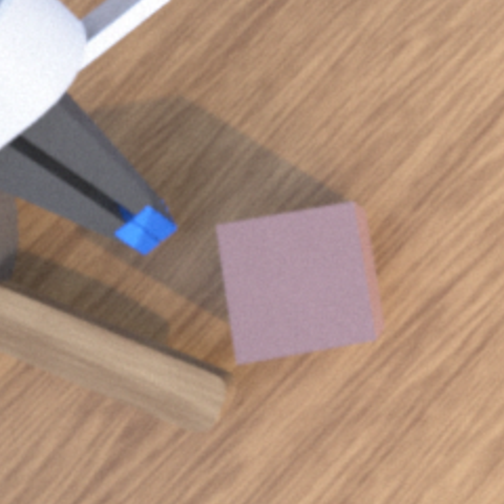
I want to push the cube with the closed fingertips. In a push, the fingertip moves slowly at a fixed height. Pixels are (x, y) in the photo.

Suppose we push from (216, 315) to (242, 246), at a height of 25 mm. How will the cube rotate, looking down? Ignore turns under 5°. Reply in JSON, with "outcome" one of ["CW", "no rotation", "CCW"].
{"outcome": "CW"}
